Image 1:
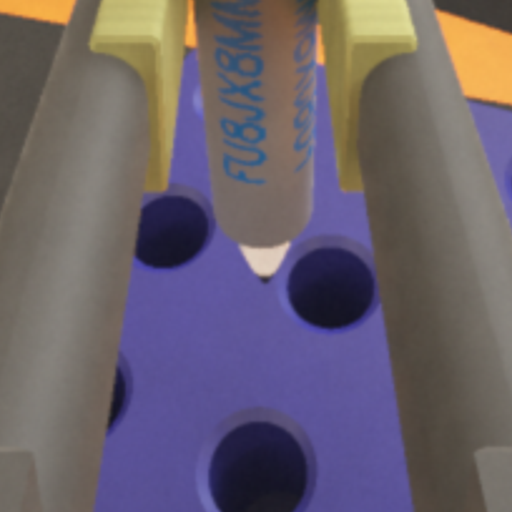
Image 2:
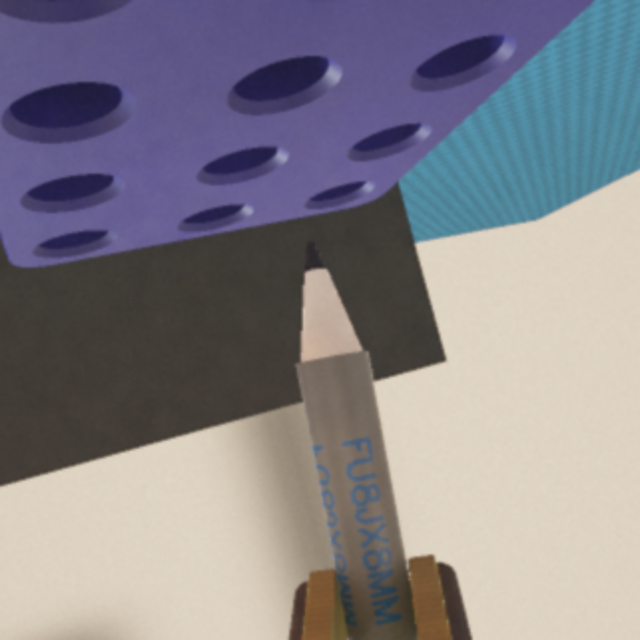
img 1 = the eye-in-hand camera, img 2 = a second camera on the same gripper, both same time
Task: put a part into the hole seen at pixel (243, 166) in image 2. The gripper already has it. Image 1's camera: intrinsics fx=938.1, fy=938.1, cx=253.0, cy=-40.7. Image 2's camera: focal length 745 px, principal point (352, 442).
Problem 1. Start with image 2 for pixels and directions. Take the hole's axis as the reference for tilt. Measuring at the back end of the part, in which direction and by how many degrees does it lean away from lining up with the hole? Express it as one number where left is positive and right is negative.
+5°
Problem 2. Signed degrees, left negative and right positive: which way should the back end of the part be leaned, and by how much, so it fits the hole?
+5°
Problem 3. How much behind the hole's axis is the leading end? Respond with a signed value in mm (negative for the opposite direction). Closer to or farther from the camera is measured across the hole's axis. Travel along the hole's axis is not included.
-12.5
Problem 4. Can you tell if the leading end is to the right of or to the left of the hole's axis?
right
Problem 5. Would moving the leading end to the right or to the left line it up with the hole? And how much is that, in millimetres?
10.6 mm left
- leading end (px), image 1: (265, 280)
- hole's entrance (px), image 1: (329, 282)
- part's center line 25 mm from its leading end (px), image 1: (262, 210)
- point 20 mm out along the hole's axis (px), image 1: (323, 234)
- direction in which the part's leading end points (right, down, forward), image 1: [0.03, 0.72, 0.69]
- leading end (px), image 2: (310, 242)
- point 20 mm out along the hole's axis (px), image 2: (265, 245)
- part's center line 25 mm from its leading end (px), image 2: (330, 348)
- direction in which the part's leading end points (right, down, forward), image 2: [-0.18, -0.98, -0.07]
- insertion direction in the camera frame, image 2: [-0.27, -0.96, -0.06]
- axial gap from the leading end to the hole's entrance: 24.7 mm
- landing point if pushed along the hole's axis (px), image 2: (280, 137)
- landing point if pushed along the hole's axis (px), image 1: (278, 337)
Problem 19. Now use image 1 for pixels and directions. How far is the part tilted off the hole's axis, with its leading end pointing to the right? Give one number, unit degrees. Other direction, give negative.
-5
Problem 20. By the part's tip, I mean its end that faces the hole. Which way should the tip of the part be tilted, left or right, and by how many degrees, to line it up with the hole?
Right, 5 degrees
